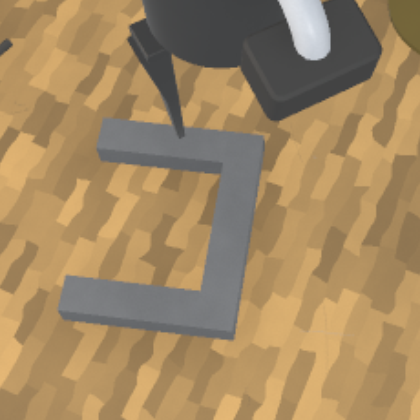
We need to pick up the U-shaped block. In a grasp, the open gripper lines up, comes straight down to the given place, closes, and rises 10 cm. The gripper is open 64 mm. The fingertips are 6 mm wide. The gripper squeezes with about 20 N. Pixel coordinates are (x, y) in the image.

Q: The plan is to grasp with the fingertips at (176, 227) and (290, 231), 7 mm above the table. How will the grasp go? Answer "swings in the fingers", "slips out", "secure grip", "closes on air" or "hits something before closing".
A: secure grip
